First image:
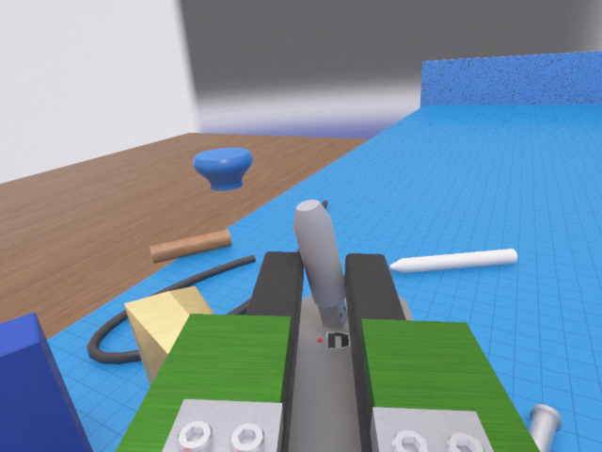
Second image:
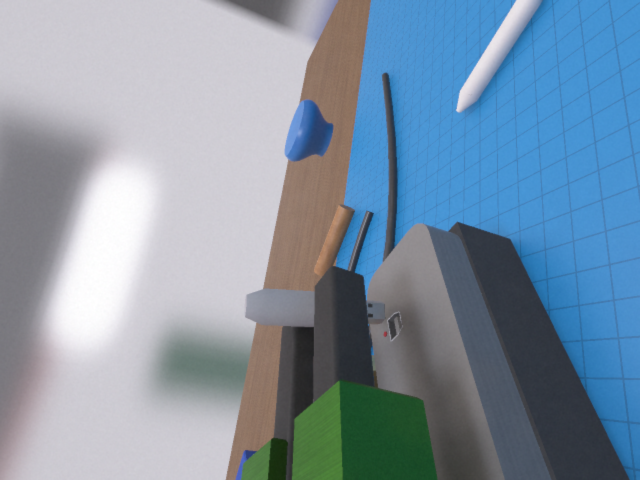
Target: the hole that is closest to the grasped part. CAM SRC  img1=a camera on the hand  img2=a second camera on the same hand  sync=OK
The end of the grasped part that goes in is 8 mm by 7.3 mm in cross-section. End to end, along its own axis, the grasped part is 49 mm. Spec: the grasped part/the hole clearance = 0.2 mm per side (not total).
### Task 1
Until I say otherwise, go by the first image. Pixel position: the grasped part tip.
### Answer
(336, 321)
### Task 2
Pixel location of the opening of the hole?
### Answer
(338, 340)
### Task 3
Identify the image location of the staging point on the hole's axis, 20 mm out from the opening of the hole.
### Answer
(336, 294)
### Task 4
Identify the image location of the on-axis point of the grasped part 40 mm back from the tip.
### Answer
(313, 229)
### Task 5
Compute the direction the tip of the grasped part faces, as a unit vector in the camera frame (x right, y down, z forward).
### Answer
[0.23, 0.86, 0.45]
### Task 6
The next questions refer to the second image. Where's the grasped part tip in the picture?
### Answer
(381, 312)
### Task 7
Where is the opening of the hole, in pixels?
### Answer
(395, 325)
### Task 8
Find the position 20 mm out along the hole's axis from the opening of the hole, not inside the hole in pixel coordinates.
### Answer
(345, 313)
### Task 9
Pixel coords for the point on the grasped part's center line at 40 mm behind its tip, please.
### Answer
(272, 307)
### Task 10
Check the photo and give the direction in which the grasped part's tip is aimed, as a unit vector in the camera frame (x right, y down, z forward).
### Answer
[0.97, 0.09, 0.24]
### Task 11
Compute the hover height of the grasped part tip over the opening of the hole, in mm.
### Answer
4.8 mm
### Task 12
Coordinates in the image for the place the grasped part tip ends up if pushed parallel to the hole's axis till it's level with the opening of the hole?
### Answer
(392, 315)
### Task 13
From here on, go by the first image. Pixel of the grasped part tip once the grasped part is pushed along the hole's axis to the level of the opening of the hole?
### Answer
(337, 332)
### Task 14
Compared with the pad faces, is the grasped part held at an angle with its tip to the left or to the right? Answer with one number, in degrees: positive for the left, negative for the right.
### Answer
-13
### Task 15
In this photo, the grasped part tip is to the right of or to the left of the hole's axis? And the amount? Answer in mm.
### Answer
left, 0.3 mm
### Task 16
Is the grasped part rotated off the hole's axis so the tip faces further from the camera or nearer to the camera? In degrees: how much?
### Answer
further, 5 deg
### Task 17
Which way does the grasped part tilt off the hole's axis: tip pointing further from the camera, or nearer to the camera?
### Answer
further
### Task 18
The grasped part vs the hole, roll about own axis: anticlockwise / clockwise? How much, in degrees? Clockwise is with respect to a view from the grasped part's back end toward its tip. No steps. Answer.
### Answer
clockwise, 26 deg
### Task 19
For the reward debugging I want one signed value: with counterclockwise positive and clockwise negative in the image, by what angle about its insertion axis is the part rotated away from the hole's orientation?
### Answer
-26°
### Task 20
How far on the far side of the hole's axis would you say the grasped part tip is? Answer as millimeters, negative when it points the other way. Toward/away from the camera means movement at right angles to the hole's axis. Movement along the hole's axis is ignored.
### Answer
4.4
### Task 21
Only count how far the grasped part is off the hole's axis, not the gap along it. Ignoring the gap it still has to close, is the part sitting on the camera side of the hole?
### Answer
No
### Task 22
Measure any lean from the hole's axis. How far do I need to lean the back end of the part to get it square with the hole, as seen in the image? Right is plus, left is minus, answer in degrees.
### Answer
9°
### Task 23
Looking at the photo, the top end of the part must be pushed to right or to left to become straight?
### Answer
right
